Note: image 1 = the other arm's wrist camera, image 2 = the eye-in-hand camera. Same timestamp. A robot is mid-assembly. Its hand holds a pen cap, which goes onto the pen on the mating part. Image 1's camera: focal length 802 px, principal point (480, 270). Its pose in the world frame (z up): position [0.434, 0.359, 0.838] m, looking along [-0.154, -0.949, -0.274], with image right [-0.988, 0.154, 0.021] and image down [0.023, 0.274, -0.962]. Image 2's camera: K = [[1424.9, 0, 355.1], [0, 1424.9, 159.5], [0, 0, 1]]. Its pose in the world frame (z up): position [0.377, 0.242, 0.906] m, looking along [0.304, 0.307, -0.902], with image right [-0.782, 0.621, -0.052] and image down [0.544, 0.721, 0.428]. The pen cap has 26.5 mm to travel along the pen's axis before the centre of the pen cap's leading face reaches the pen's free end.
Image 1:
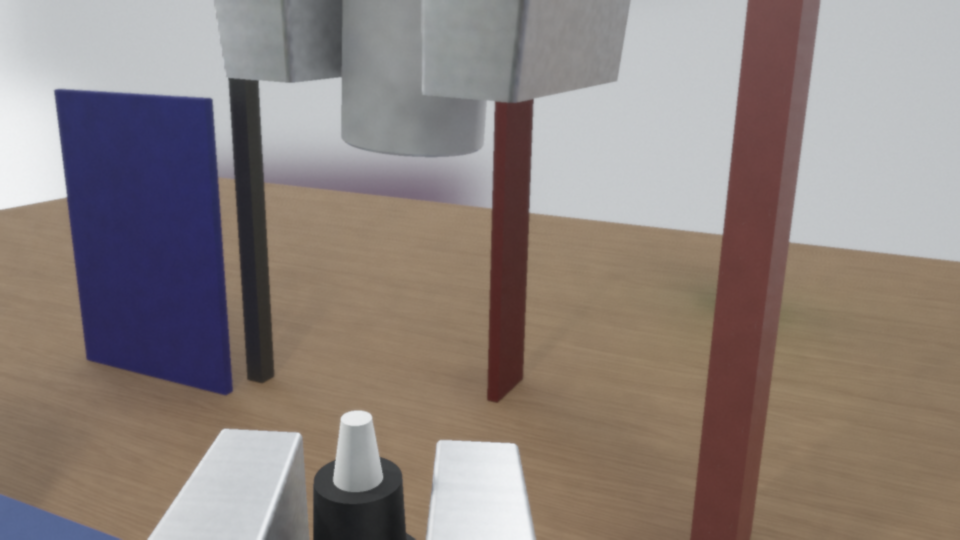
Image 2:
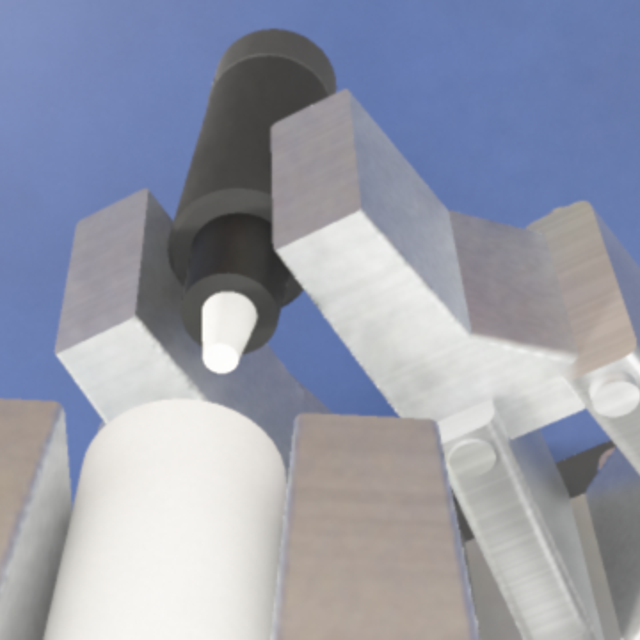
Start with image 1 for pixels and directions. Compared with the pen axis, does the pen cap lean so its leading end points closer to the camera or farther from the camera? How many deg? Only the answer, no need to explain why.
Farther, 2 deg

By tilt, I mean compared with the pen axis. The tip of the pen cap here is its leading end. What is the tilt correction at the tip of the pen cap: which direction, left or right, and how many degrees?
Right, 3°

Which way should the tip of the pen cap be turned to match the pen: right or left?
Right

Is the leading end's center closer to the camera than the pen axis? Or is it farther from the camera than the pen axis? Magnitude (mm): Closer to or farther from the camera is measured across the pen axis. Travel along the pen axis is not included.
Farther, 6.4 mm
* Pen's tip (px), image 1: (356, 418)
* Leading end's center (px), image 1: (412, 142)
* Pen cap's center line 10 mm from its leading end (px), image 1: (417, 36)
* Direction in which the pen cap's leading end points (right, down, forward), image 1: [-0.07, 0.94, 0.34]
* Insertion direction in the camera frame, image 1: [-0.02, 0.95, 0.31]
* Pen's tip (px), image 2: (220, 358)
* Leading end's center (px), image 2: (184, 479)
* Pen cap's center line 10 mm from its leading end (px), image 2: (171, 584)
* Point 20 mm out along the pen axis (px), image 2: (189, 513)
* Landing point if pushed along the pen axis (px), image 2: (228, 274)
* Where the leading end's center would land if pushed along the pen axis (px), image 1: (414, 387)

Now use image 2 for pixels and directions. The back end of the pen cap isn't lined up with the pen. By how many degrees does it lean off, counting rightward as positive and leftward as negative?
+3°
